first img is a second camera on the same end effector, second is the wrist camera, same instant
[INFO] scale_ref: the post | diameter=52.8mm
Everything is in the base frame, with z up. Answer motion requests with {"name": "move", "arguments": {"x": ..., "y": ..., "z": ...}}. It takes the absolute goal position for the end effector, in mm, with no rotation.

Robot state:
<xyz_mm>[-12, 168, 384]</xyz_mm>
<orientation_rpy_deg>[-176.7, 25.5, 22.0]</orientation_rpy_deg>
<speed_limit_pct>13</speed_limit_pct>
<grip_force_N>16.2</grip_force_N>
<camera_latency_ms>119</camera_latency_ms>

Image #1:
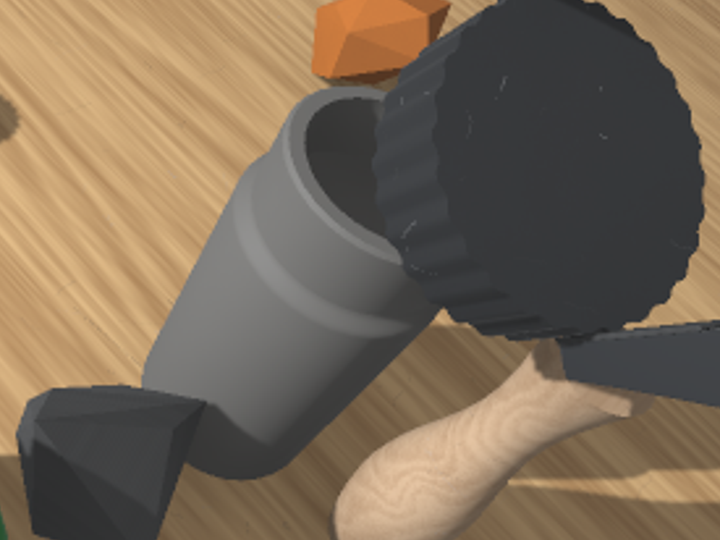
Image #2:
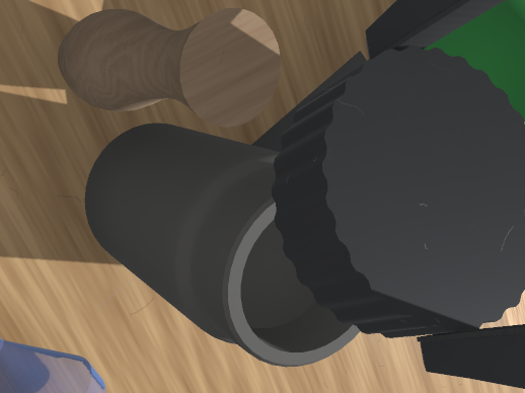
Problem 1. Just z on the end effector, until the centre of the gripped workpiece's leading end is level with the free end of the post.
{"name": "move", "arguments": {"x": -12, "y": 168, "z": 360}}
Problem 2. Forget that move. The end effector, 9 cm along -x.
{"name": "move", "arguments": {"x": -102, "y": 168, "z": 384}}
